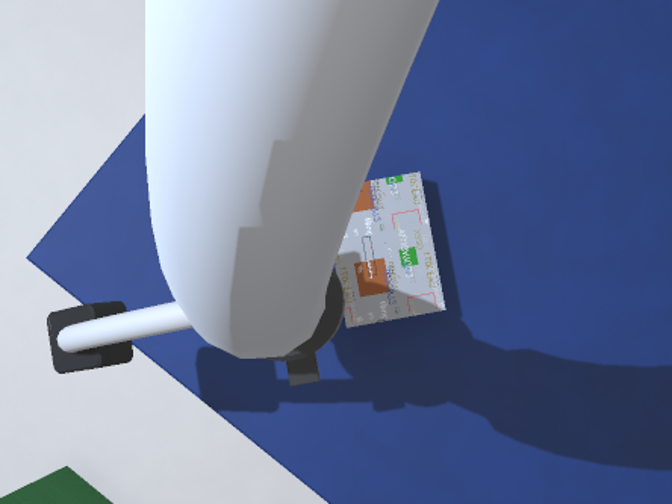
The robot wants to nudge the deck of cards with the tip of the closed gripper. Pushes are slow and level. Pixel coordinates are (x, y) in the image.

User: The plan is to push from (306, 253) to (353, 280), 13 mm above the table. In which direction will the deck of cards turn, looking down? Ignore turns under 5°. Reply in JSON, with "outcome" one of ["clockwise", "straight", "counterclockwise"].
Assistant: {"outcome": "counterclockwise"}
